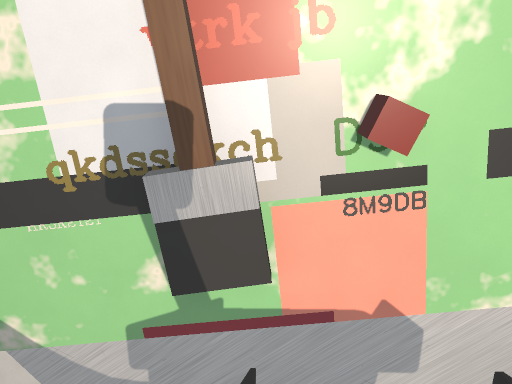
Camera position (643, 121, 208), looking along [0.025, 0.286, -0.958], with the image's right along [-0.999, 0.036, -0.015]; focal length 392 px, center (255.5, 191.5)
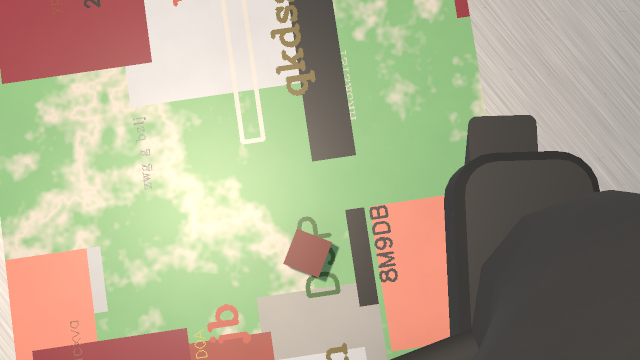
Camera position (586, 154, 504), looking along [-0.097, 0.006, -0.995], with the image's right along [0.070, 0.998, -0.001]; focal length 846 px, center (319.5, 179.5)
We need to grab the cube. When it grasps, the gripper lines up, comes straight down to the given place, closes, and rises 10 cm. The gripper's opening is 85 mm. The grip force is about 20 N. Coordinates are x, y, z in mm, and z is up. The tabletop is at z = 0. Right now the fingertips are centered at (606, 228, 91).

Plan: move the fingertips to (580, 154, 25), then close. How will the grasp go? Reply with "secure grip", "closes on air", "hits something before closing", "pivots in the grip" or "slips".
closes on air

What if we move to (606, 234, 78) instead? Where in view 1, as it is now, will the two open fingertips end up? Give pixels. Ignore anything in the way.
(257, 366) and (472, 369)

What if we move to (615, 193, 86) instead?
(228, 286) and (472, 288)
